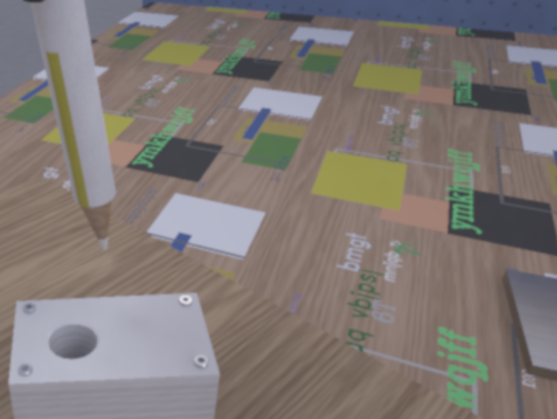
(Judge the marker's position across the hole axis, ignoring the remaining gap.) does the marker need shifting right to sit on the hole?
no
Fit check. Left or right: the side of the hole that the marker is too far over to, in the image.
Right
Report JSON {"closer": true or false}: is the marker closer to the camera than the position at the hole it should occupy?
{"closer": false}
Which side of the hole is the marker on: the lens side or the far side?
the far side
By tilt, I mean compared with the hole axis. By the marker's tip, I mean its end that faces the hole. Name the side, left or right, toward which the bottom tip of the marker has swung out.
right
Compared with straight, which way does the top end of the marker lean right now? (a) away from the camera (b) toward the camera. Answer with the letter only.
b
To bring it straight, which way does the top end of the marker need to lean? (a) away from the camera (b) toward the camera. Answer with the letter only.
a
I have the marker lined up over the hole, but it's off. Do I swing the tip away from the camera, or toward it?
Toward the camera.
